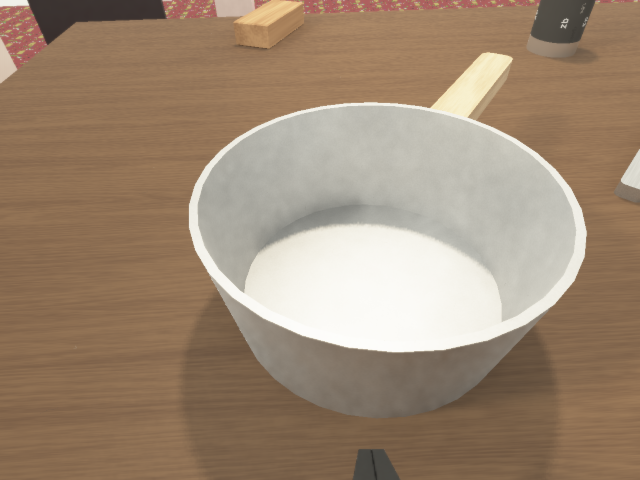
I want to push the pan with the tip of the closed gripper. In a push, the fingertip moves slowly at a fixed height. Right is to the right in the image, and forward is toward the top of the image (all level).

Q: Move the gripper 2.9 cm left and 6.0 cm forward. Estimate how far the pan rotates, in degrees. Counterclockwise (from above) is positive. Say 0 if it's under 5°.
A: -14

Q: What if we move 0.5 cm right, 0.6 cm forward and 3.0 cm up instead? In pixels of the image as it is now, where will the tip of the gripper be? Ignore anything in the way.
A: (401, 384)

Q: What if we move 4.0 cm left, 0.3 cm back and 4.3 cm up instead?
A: (153, 402)

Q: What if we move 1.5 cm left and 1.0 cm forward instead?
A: (311, 426)

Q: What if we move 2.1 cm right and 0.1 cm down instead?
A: (455, 466)
